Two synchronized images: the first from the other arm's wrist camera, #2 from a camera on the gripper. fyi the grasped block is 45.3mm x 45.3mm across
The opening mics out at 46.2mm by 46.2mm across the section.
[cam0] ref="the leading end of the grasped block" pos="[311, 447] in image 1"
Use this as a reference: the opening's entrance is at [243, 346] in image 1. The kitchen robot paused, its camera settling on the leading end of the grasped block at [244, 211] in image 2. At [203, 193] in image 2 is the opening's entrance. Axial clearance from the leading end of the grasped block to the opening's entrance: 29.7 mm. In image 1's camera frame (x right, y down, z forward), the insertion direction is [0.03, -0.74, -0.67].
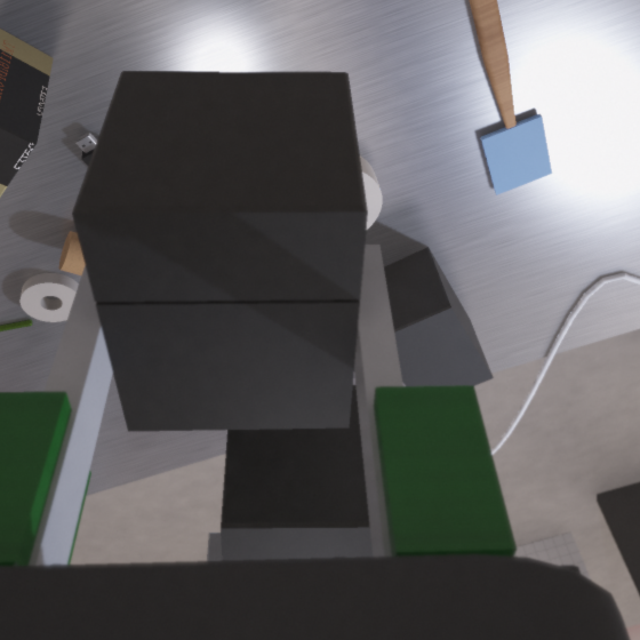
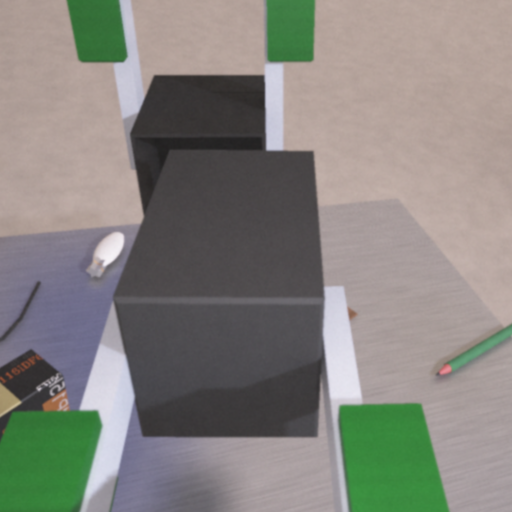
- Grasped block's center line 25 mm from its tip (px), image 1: [307, 500]
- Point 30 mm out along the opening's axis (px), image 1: [248, 419]
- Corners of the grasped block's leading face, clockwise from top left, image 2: [173, 151], [310, 152], [307, 265], [186, 264]
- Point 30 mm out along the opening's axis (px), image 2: [196, 236]
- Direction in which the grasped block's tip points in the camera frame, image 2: [-0.01, -0.60, 0.80]
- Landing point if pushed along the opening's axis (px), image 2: [246, 170]
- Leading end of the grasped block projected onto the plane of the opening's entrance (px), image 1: [313, 376]

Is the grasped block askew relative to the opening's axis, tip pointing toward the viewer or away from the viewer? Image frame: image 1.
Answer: Away

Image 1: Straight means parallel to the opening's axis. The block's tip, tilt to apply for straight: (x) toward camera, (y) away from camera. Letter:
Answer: x

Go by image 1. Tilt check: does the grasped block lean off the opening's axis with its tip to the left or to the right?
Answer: Right

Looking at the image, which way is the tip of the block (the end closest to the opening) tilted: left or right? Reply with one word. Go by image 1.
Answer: right

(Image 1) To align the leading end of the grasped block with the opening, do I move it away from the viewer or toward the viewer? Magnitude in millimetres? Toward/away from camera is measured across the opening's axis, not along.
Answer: Away, 9.9 mm

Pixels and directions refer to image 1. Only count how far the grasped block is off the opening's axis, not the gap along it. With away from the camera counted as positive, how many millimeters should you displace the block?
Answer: 9.9 mm

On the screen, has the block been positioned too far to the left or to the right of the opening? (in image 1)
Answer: It has been positioned too far to the right.

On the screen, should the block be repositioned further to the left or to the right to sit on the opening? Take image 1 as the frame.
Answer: It should be repositioned further to the left.
